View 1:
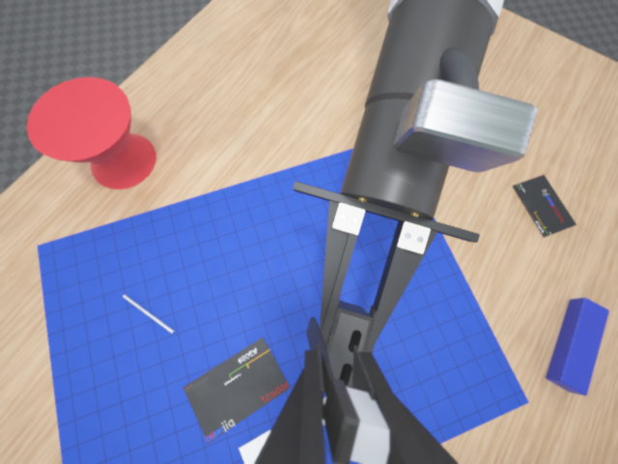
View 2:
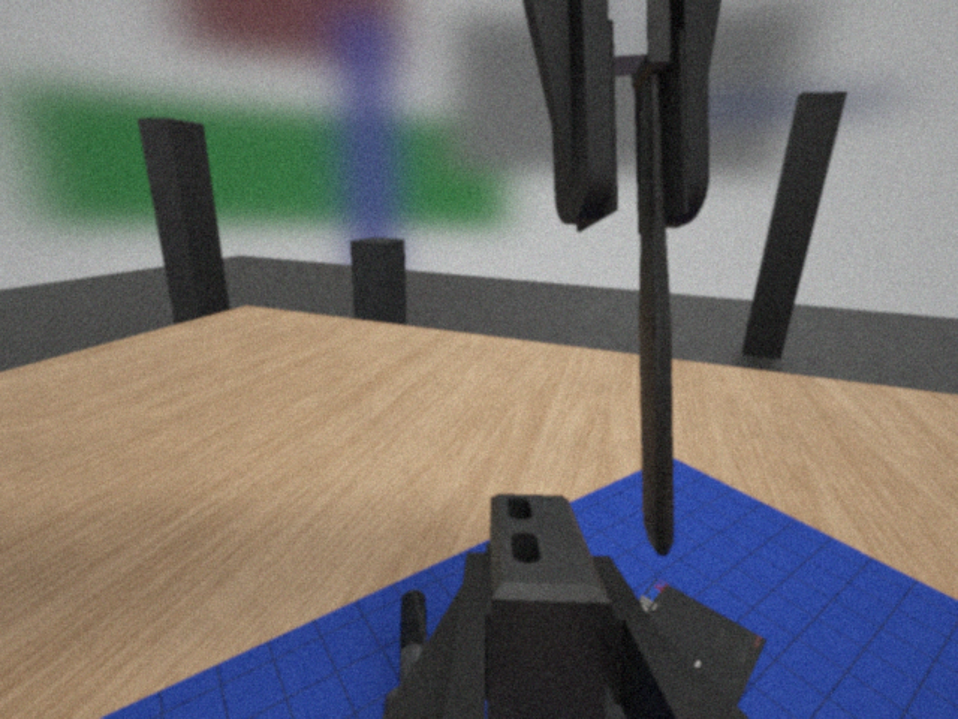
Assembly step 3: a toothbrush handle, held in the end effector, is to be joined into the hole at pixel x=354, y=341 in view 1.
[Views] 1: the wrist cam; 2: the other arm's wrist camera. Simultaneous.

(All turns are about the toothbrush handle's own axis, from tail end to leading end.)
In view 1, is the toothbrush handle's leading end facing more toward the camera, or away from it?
Away

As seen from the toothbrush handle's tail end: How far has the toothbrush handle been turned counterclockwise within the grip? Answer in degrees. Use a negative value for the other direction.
-14

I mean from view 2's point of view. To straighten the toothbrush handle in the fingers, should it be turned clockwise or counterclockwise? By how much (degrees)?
14° counterclockwise
